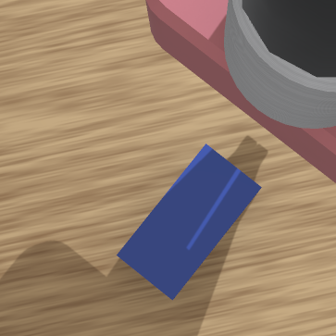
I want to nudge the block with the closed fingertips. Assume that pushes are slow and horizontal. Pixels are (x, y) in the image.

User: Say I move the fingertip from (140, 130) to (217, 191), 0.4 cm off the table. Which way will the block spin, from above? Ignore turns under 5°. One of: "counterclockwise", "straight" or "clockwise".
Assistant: clockwise
